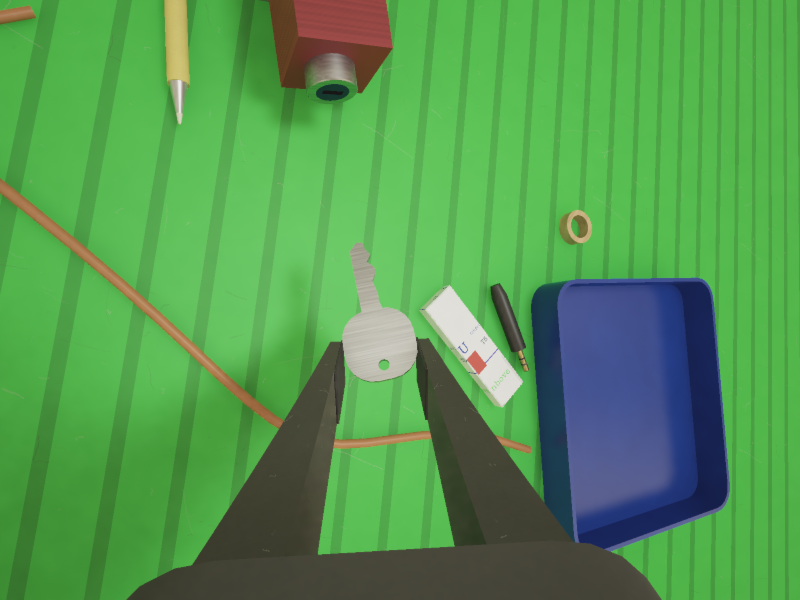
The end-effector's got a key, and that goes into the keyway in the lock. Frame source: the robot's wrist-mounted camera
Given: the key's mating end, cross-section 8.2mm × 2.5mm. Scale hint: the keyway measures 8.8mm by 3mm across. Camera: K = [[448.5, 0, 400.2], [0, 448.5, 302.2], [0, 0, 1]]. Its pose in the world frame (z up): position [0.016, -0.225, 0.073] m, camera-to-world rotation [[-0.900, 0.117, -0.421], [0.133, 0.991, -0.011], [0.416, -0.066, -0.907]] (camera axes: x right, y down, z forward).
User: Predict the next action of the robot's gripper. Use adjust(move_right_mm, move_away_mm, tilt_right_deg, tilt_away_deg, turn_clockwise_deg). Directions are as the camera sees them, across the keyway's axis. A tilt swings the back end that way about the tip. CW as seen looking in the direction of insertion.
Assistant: adjust(-1.9, 15.5, -3, 17, 22)
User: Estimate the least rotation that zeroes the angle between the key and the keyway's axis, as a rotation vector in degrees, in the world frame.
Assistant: [-17, 0, 3]
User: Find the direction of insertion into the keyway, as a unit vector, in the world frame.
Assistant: [0.01, -1.00, 0.00]
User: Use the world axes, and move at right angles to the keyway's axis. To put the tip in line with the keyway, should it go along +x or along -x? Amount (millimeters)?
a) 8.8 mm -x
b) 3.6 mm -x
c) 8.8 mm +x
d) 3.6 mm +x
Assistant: b
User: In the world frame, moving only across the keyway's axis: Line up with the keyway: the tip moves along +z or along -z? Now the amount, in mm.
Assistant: -z, 15.2 mm
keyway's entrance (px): x=332, y=92
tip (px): x=359, y=244
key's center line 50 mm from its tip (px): x=385, y=369
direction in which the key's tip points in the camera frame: [-0.21, -0.93, 0.29]
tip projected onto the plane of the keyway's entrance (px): x=334, y=72
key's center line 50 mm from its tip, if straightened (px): x=377, y=371
